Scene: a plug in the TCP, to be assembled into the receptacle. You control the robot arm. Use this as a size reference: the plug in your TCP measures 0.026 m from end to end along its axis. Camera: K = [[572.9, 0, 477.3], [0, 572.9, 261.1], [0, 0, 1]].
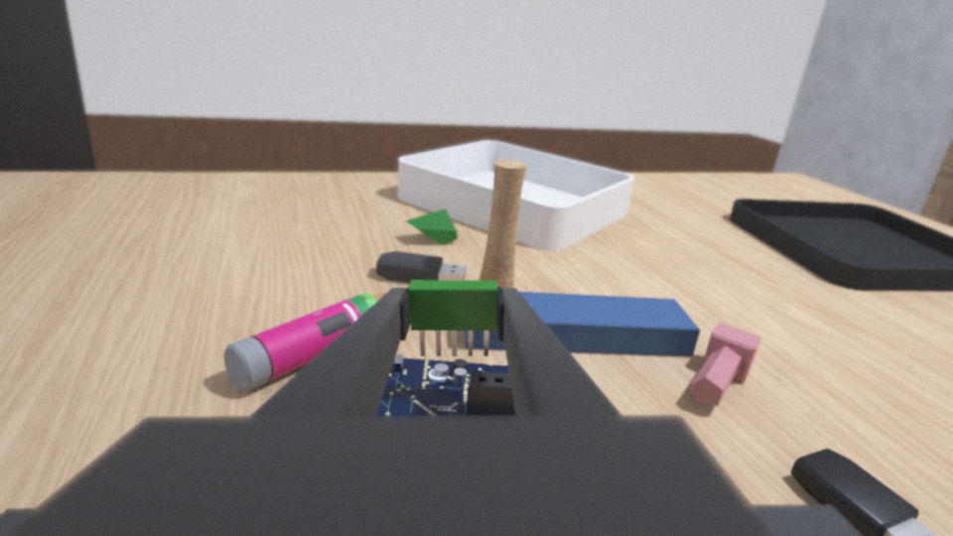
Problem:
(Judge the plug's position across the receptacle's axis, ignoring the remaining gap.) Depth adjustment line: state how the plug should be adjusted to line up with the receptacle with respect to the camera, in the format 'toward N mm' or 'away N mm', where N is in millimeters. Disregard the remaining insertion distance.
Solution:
toward 7 mm
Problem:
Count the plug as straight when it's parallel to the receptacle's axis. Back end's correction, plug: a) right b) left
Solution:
a
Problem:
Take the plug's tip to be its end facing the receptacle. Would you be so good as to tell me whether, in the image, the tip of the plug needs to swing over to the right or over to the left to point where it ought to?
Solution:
It needs to swing 4.8° over to the left.
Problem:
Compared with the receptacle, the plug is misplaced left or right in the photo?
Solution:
Left
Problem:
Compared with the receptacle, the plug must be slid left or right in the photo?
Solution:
Right
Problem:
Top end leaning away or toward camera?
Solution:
toward
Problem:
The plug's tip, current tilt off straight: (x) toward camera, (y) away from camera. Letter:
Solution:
y
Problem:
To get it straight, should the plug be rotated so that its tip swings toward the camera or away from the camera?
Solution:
Toward the camera
